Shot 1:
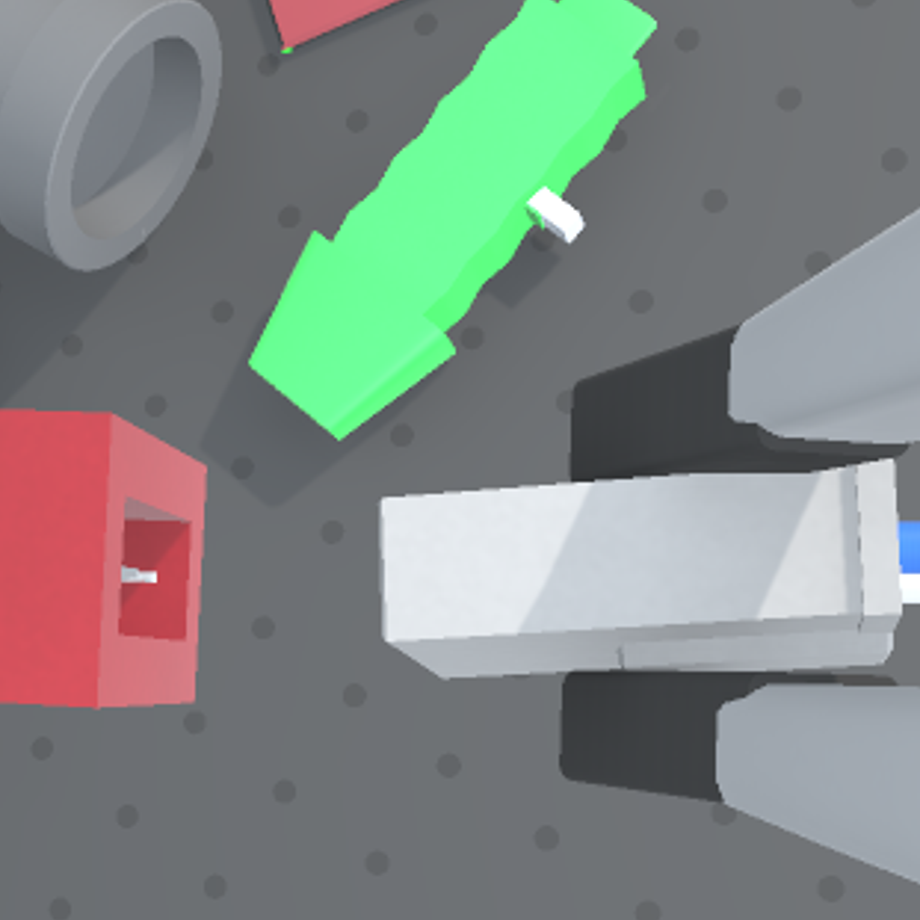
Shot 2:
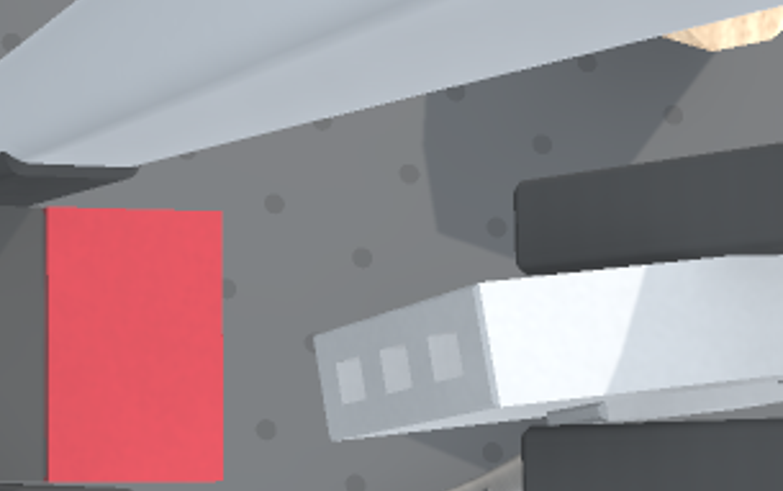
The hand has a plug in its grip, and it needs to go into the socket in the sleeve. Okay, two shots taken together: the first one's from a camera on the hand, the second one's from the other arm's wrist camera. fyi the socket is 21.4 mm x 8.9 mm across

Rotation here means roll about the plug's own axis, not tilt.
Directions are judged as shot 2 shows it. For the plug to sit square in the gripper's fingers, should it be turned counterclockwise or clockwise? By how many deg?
clockwise, 5°
